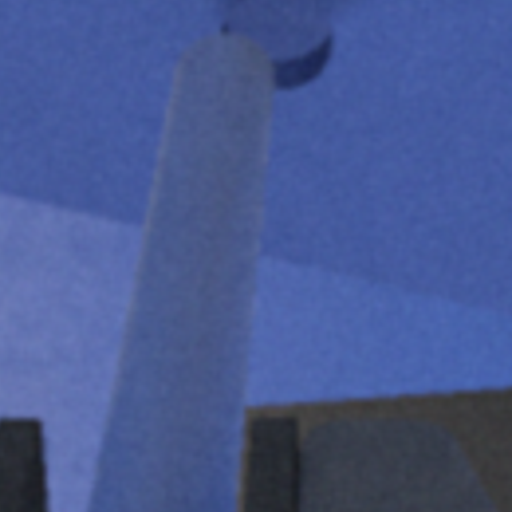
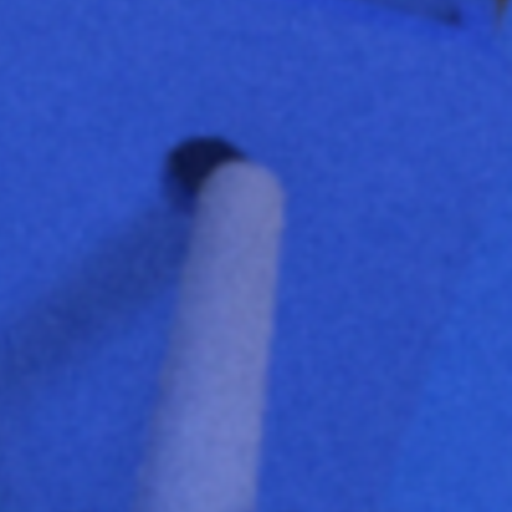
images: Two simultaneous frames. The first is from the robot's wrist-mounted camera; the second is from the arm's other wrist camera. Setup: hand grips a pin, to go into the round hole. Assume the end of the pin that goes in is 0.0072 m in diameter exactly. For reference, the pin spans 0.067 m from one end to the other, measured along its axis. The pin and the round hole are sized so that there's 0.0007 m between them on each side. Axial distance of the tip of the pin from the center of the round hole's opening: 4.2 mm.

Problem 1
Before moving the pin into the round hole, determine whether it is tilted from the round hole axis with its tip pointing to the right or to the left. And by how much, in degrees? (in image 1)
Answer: 0 deg

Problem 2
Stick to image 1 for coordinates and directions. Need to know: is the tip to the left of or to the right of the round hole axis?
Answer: left

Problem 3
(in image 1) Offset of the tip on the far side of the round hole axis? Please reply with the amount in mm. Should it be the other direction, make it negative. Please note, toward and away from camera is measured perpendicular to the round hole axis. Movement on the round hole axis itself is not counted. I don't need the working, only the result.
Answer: +0.8
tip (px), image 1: (225, 76)
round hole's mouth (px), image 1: (276, 41)
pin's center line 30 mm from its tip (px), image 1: (180, 384)
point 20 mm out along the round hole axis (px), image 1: (260, 212)
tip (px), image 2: (241, 199)
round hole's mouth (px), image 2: (206, 178)
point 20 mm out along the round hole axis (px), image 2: (178, 312)
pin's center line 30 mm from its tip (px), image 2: (204, 439)
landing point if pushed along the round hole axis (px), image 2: (245, 174)
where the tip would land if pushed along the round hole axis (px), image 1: (229, 45)

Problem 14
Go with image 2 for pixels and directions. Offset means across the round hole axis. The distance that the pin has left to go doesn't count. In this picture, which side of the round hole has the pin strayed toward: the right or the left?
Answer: It has strayed toward the right.

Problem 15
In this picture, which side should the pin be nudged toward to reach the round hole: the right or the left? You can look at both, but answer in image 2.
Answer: It should be nudged toward the left.

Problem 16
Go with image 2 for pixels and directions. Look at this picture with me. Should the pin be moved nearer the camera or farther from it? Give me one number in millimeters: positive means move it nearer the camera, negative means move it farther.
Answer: -1.0 mm
